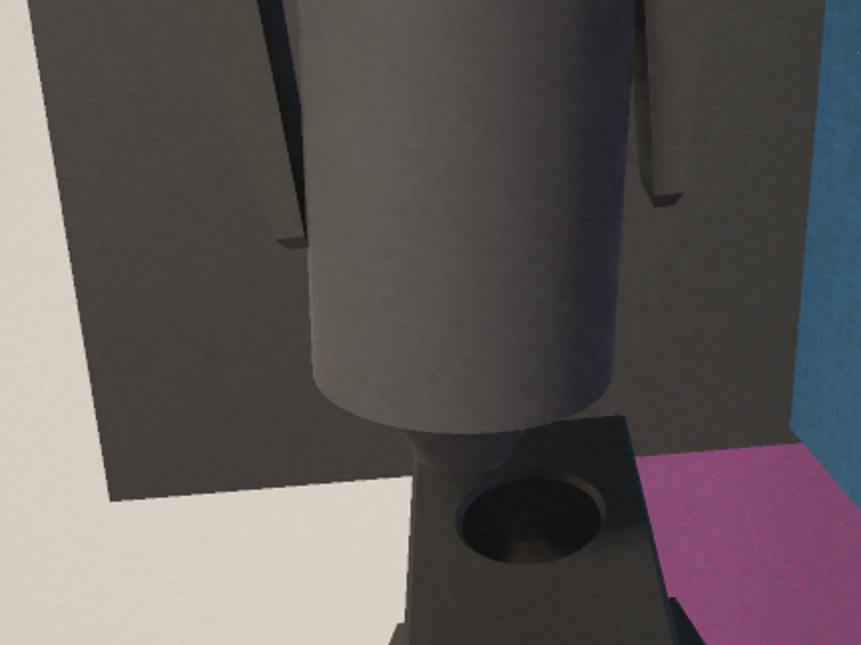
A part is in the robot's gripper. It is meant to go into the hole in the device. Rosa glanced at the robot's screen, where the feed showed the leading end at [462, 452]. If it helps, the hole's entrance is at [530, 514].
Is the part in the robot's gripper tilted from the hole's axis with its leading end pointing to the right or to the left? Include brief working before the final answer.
Leading end at [462, 452]
30 mm back along its center line: [465, 156]
If it were straight, that would be at [428, 169]
The difference has a component of 38.3 px to the right
At about 11.34 px/mm, that's 38.3 / 11.34 = 3.4 mm
Its rear end leans asin(3.4 / 30) = 7° that way, so its leading end points to the left
So: Left
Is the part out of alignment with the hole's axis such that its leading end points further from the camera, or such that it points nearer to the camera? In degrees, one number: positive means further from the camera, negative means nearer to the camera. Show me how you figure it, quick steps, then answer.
If it were straight, the part would be seen about 56° from end-on
It's seen about 62° from end-on
Its rear end leans 62 - 56 = 6° further from the camera, so its leading end points nearer to the camera
So: -6
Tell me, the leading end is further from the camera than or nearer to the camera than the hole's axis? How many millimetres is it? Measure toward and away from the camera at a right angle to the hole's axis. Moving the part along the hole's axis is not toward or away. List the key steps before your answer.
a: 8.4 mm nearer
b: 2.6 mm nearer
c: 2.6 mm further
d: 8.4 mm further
Leading end at [462, 452], hole at [530, 514]
Gap along the axis ≈ 10.6 mm
Pushed straight in, it lands at [472, 536]
Its miss has a component of 15.7 px nearer to the camera
Scale that way ≈ 5.95 px/mm
Offset = 15.7 / 5.95 = 2.6 mm
So: b
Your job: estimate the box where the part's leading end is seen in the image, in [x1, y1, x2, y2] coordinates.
[417, 432, 507, 474]
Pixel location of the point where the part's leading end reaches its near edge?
[464, 475]
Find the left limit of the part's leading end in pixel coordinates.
[417, 453]
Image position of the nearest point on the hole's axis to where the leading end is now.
[522, 431]
